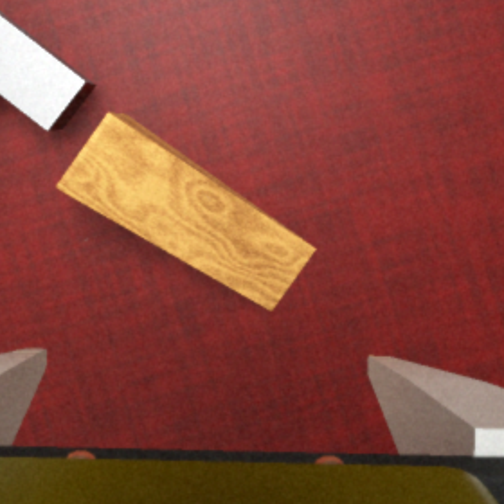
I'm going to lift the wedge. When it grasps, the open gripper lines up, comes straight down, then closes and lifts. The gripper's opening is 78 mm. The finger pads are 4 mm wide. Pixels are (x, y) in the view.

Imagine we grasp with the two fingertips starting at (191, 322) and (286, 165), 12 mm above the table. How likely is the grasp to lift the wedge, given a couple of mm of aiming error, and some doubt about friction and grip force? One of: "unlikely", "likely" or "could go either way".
likely
